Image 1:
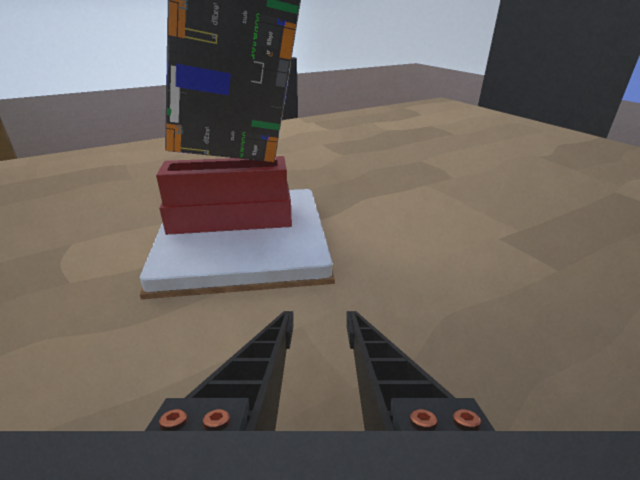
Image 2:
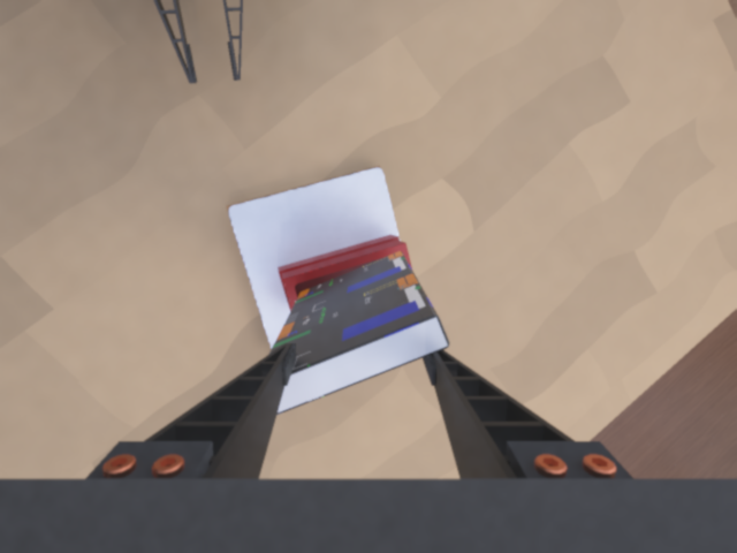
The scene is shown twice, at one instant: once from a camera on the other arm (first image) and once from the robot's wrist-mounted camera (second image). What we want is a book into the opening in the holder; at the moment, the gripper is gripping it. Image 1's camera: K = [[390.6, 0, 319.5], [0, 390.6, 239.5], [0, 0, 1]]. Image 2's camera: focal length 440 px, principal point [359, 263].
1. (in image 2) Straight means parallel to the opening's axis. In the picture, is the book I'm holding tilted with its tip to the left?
No

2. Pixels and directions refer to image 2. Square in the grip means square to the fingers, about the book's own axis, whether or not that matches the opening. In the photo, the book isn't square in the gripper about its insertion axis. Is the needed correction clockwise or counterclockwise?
Clockwise

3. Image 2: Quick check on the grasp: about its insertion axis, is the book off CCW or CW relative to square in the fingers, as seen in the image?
CCW

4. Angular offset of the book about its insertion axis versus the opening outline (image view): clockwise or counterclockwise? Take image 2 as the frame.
counterclockwise

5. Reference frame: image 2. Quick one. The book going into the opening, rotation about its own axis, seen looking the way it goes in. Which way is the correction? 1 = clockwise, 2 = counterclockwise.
1

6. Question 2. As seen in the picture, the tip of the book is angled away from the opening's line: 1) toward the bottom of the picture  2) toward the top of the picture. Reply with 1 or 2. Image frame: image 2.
2
